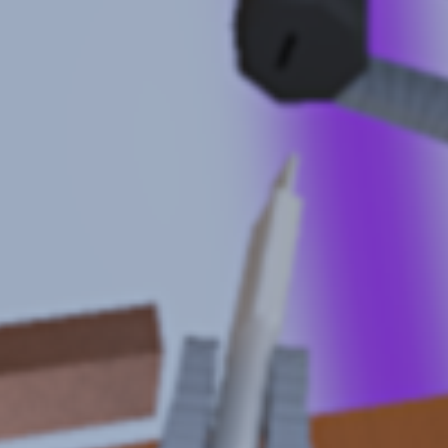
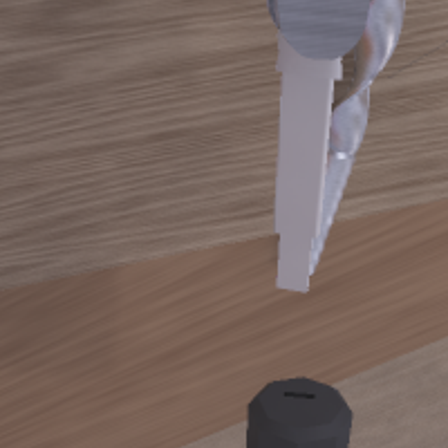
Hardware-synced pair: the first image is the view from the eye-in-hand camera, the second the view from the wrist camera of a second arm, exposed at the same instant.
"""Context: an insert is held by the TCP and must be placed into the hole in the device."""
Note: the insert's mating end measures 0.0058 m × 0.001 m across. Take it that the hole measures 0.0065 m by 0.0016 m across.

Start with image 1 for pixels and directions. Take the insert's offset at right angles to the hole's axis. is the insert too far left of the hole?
no
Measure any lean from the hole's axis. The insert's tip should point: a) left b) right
a
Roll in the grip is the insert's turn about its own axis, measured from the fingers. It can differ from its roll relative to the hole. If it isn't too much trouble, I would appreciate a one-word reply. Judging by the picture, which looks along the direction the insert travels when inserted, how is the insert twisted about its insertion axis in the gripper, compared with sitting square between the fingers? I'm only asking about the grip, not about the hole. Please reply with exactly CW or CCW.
CW
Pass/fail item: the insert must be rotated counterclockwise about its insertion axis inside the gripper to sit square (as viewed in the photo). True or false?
True
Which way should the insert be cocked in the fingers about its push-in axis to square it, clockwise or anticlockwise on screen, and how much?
anticlockwise, 22°
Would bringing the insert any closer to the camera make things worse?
No
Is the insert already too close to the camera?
No
